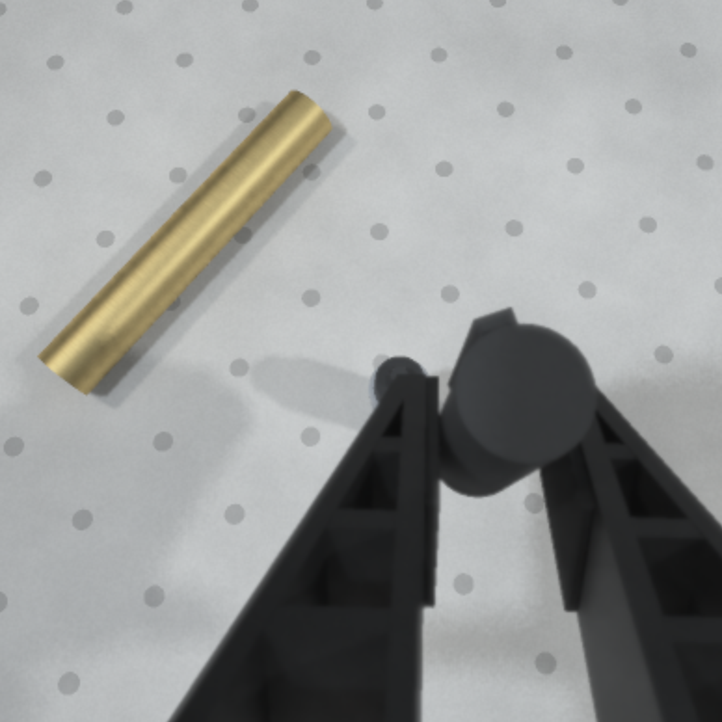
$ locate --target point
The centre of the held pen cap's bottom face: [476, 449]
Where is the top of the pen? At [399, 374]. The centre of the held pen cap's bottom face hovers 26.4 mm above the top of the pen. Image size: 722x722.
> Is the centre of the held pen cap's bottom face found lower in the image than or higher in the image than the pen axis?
lower
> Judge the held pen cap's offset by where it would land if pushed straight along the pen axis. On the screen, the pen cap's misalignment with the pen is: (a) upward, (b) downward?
(b) downward
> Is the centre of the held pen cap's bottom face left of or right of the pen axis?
right
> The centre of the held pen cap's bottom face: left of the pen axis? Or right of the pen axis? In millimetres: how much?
14 mm right
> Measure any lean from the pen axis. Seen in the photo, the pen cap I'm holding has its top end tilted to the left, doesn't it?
No
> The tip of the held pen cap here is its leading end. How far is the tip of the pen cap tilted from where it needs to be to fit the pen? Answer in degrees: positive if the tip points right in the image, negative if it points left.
-3°
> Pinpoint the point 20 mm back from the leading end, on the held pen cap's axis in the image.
[492, 430]
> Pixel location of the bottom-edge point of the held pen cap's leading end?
[477, 497]
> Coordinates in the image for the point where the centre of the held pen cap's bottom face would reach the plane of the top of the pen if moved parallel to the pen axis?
[466, 467]
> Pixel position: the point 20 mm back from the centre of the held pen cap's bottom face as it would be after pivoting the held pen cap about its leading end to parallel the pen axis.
[486, 429]
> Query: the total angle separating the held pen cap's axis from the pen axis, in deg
3
